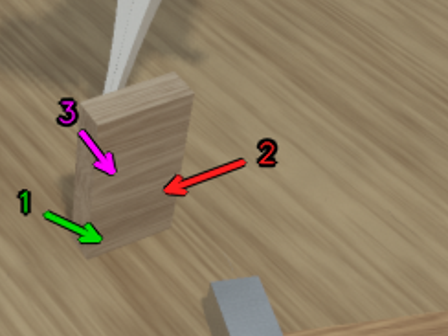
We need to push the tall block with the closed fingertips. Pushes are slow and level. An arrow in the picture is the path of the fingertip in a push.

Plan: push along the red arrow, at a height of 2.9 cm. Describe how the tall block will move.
It slides along with almost no turn.
